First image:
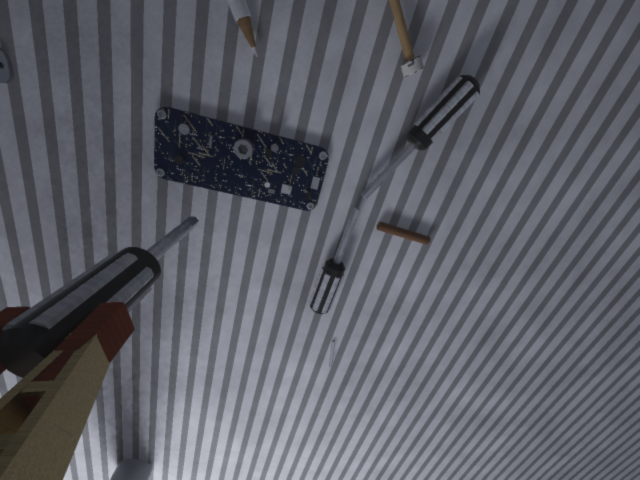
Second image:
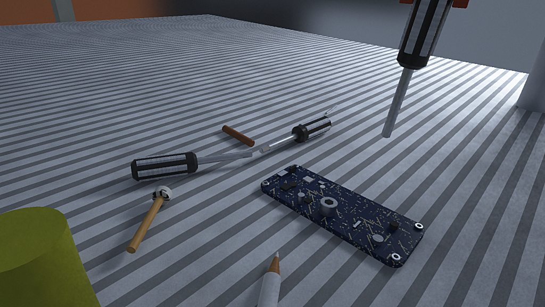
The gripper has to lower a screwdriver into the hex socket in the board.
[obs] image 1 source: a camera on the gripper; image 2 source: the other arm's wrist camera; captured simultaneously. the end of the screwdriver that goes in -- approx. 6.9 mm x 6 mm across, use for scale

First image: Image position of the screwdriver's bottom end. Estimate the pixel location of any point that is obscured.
(193, 220)
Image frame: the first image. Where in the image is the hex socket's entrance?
(242, 149)
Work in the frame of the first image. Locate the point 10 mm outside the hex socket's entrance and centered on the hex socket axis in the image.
(240, 151)
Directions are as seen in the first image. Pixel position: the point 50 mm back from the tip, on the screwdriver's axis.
(148, 258)
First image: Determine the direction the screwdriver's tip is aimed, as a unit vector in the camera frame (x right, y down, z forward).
[0.03, -0.42, 0.91]
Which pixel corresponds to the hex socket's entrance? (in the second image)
(328, 201)
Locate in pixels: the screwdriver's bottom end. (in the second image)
(385, 136)
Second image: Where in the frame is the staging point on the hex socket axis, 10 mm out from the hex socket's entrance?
(330, 191)
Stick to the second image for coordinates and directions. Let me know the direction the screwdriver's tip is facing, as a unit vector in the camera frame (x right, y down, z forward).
[-0.12, 0.84, 0.53]
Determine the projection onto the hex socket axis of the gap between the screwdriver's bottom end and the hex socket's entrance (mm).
49 mm
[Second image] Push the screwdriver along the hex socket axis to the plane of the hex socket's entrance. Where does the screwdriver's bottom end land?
(372, 188)
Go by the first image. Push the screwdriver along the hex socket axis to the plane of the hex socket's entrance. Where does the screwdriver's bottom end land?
(215, 197)
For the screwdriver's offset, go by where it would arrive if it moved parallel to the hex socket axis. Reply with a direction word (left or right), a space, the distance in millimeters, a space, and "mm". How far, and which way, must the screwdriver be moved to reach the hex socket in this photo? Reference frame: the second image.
left 31 mm
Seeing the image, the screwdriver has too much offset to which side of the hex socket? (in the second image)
The right
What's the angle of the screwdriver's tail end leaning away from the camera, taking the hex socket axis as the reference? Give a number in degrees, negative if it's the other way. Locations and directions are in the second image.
-1
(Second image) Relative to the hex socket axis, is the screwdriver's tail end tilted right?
yes
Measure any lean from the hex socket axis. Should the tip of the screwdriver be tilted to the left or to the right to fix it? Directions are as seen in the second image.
The tip should be tilted to the right.
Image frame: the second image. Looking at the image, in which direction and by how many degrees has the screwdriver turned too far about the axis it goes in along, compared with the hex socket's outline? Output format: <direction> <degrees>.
counterclockwise 15
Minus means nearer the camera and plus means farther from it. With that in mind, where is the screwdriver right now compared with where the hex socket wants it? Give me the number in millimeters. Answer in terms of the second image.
+32 mm
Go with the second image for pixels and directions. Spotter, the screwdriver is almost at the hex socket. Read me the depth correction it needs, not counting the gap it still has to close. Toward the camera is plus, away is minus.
+32 mm
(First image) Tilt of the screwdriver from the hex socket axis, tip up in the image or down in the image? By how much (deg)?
down, 1 degree
